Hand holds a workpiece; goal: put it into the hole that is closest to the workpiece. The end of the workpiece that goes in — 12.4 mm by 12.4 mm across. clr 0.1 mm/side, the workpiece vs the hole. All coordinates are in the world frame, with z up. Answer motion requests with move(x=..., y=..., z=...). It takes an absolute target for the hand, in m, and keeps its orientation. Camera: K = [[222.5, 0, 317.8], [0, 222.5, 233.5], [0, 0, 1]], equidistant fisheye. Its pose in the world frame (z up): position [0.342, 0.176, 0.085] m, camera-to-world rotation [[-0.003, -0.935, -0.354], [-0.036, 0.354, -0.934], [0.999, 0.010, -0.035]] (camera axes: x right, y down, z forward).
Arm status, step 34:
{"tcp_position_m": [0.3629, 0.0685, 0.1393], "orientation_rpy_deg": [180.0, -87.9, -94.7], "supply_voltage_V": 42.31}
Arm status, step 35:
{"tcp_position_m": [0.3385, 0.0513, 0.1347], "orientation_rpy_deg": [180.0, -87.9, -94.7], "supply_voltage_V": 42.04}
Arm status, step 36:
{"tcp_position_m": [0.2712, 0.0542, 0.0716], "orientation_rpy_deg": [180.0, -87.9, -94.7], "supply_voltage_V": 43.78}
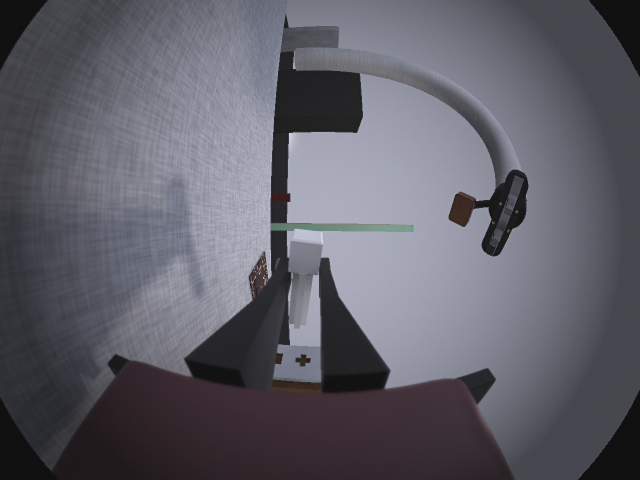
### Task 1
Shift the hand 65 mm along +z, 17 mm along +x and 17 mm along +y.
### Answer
move(x=0.2882, y=0.0712, z=0.1366)
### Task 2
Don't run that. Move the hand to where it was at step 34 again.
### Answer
move(x=0.3629, y=0.0685, z=0.1393)
